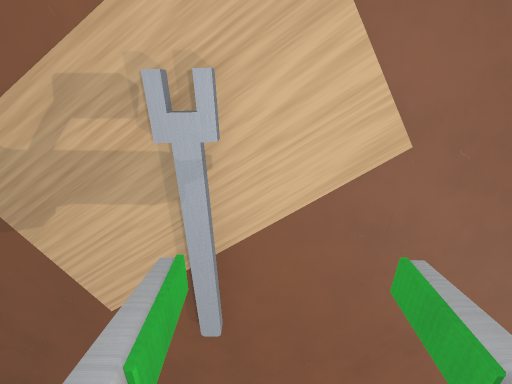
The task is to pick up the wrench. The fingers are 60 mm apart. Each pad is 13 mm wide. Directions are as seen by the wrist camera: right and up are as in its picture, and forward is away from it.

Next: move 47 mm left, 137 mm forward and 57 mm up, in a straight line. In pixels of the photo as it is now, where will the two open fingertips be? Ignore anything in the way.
(175, 152) and (247, 152)

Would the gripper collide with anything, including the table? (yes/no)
no

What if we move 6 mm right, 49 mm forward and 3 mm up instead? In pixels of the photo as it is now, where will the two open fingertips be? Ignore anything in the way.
(227, 232) and (351, 234)

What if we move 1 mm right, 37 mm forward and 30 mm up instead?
(213, 175) and (350, 177)
